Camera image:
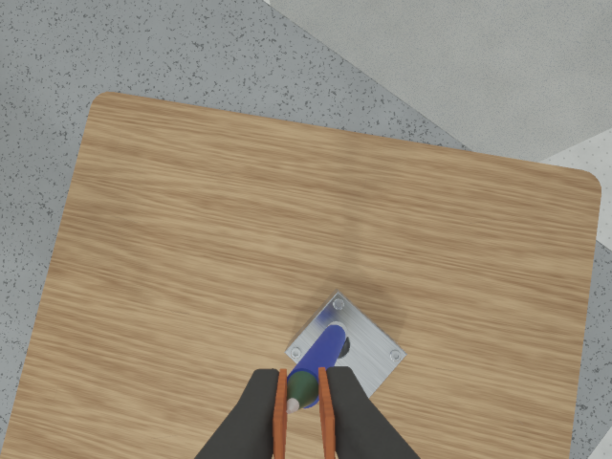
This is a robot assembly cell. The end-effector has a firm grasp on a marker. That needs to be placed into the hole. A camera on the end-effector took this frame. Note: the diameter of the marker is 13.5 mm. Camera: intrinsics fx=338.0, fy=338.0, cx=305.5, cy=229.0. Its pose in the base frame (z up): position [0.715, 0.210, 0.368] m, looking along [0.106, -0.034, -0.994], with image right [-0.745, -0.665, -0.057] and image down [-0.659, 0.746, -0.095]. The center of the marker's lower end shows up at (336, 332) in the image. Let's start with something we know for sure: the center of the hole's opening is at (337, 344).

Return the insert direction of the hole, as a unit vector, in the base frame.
[0.00, 0.00, -1.00]

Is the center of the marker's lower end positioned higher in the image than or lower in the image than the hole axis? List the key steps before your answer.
Leading end at (336, 332), hole at (337, 344)
Gap along the axis ≈ 1.0 mm
Pushed straight in, it lands at (336, 331)
Its miss has a component of 13.0 px toward the top of the picture
Scale that way ≈ 1.62 px/mm
Offset = 13.0 / 1.62 = 8.0 mm
=> higher

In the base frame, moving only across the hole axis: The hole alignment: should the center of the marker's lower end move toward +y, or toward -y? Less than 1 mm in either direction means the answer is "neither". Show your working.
Move to the right ≈ 0.0 mm, along [-0.75, -0.67, 0.00]
Move toward the bottom of the picture ≈ 8.0 mm, along [-0.67, 0.75, 0.00]
y: 0.0 × -0.67 + 8.0 × 0.75 = 6.0 mm
=> +y

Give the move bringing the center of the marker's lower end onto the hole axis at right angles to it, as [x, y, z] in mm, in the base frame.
[-5.4, 6.0, 0.0]

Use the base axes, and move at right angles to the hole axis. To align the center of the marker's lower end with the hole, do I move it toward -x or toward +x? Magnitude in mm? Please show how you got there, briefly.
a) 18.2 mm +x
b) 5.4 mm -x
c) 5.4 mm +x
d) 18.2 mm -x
Move to the right ≈ 0.0 mm, along [-0.75, -0.67, 0.00]
Move toward the bottom of the picture ≈ 8.0 mm, along [-0.67, 0.75, 0.00]
x: 0.0 × -0.75 + 8.0 × -0.67 = -5.4 mm
=> b

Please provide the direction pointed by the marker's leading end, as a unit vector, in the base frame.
[-0.12, -0.10, -0.99]

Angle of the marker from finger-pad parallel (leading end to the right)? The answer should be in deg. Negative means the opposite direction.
+13

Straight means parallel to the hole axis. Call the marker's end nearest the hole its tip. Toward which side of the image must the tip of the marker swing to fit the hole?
Left

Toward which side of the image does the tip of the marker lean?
Right
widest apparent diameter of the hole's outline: 27 px
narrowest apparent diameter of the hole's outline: 26 px
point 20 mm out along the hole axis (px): (338, 353)
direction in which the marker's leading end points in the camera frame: [0.21, 0.09, 0.97]
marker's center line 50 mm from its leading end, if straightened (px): (340, 353)
